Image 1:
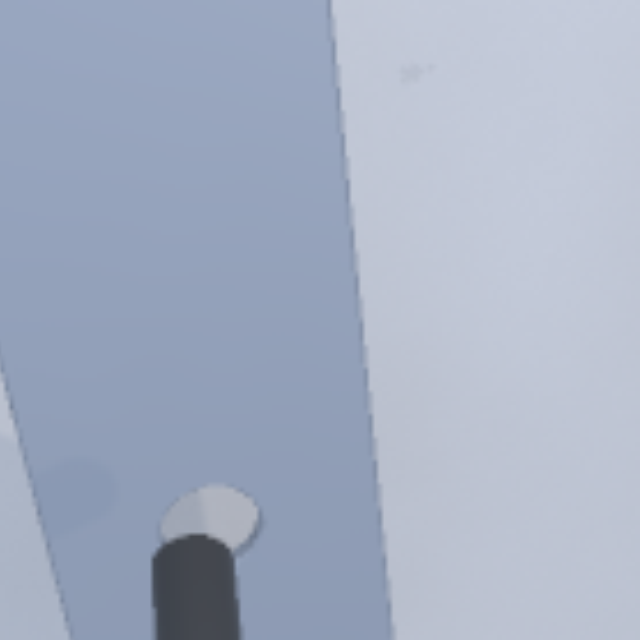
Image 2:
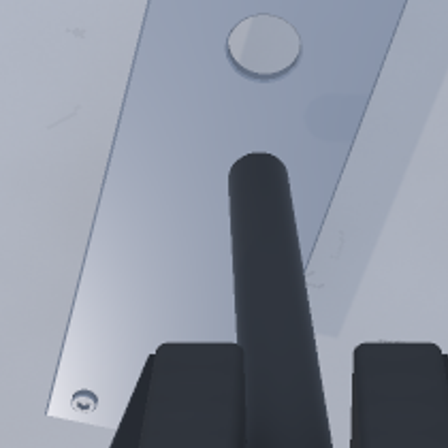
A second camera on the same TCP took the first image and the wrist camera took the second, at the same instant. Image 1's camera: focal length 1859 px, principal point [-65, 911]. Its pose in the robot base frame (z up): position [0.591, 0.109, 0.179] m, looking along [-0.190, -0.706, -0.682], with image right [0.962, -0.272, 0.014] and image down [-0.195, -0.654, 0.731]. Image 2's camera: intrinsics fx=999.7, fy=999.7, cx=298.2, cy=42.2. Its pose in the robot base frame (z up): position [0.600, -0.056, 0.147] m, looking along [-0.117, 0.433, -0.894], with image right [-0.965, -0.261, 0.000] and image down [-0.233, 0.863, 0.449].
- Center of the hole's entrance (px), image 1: [211, 529]
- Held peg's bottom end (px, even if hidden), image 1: [192, 559]
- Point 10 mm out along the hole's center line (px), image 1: [223, 594]
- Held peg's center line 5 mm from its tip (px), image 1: [195, 600]
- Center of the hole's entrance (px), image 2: [264, 49]
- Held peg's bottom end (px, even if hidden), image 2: [257, 175]
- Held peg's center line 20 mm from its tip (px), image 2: [268, 277]
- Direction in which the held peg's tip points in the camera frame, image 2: [-0.09, -0.38, 0.92]
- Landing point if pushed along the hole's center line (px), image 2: [262, 109]
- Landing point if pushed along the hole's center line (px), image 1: [173, 458]
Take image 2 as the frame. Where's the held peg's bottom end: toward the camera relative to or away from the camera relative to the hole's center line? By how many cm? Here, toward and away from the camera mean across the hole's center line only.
0.9 cm away
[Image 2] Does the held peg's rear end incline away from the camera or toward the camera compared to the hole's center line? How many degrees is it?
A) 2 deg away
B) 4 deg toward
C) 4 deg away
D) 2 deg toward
B
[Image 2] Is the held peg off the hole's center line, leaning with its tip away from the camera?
Yes
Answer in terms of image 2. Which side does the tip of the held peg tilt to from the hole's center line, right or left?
Left
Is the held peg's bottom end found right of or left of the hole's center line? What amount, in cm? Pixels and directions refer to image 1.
0.2 cm left
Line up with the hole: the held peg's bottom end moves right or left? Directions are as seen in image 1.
Right
